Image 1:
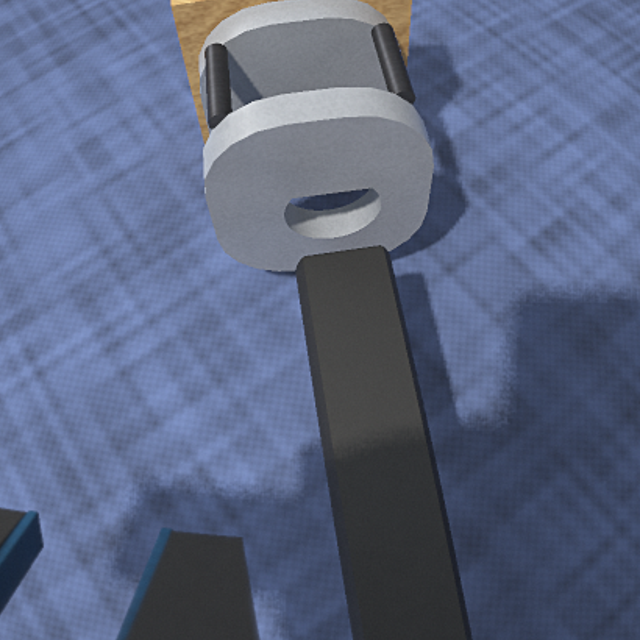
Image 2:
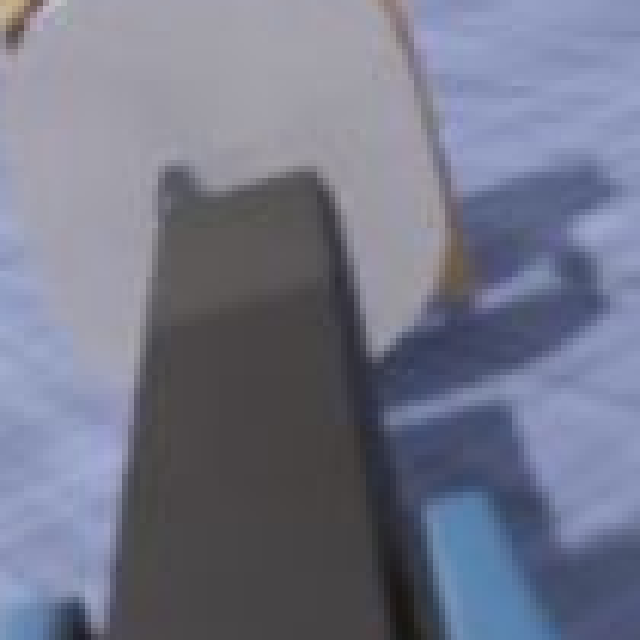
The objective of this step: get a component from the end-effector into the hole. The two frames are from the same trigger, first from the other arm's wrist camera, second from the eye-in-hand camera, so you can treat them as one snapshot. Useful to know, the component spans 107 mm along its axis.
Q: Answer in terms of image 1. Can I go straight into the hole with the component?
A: Yes. It's lined up and straight, so push it straight in.
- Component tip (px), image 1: (342, 263)
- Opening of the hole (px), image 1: (332, 210)
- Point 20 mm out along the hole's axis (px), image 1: (347, 290)
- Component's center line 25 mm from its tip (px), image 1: (363, 374)
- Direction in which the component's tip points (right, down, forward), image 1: [-0.15, -0.85, 0.51]
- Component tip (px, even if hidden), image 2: (250, 234)
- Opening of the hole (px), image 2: (249, 201)
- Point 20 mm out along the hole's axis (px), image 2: (251, 253)
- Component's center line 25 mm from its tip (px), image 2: (253, 309)
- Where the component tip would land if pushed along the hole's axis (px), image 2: (249, 201)
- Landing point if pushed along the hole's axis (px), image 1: (332, 210)
